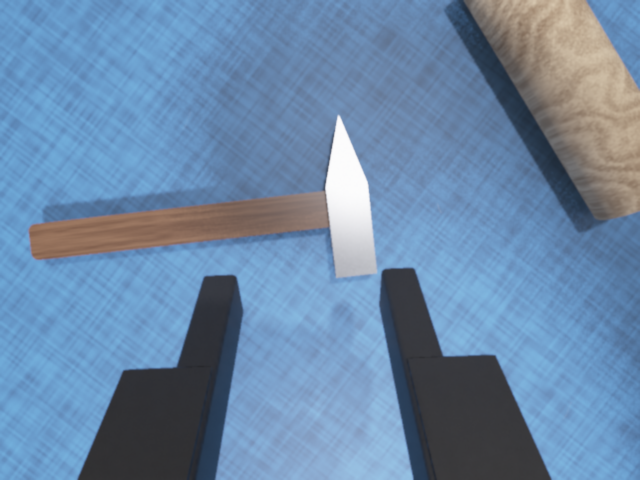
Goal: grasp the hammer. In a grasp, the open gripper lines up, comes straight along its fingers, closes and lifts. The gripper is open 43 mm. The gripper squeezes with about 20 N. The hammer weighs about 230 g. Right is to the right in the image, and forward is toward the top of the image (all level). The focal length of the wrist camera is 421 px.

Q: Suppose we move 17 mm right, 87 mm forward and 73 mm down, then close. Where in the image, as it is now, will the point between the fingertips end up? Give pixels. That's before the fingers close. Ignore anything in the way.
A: [348, 88]

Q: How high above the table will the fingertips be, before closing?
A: 26 mm

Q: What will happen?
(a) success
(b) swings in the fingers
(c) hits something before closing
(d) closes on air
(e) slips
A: d
